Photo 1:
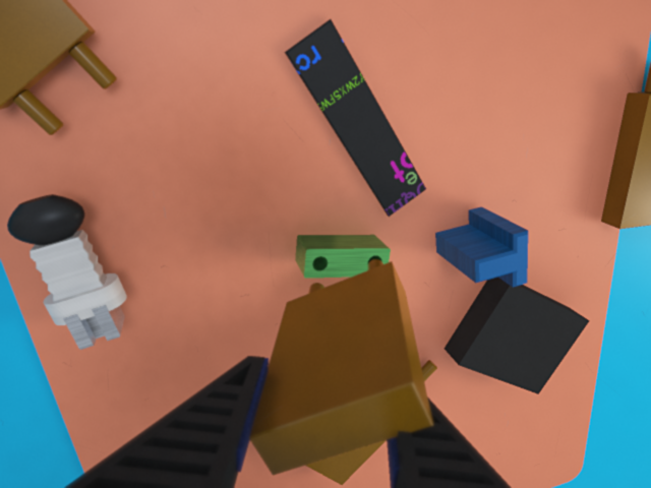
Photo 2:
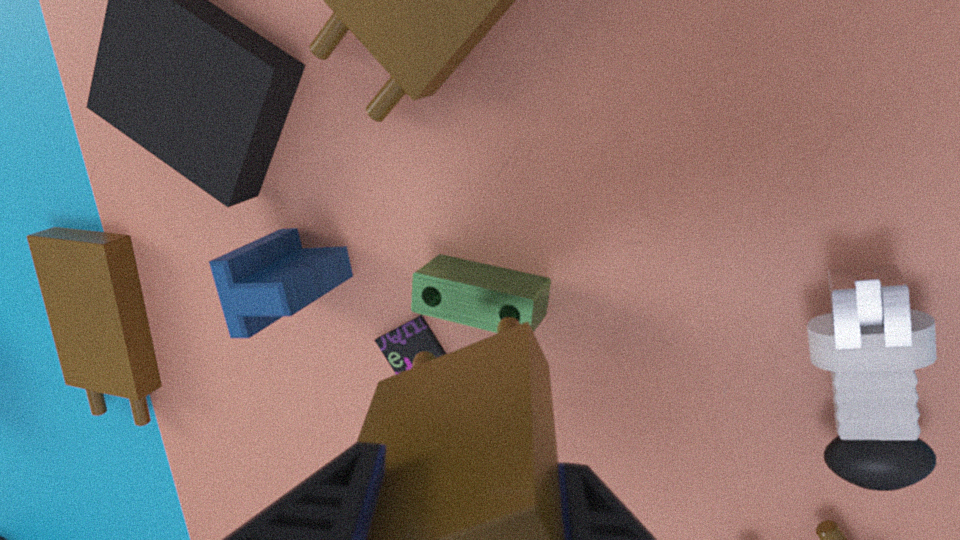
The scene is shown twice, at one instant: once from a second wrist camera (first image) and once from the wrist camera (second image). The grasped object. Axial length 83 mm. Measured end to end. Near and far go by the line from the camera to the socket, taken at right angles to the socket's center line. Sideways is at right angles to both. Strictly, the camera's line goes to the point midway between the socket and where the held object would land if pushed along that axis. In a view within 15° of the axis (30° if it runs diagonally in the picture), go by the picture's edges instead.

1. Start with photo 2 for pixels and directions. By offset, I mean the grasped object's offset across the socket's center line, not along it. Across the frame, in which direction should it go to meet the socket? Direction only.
left

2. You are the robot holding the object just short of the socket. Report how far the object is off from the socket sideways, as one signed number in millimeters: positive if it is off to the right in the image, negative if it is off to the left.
+6.9 mm

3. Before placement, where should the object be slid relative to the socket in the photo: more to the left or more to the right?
It should be slid more to the left.

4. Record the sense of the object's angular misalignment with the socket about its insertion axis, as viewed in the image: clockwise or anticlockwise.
anticlockwise

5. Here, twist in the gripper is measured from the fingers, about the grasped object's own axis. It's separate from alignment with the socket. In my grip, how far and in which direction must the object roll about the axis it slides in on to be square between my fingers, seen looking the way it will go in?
30° clockwise

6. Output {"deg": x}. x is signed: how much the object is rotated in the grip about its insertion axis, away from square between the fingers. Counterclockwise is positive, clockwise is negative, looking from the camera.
{"deg": 30}

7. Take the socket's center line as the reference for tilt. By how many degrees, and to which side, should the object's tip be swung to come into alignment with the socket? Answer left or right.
14 degrees, right
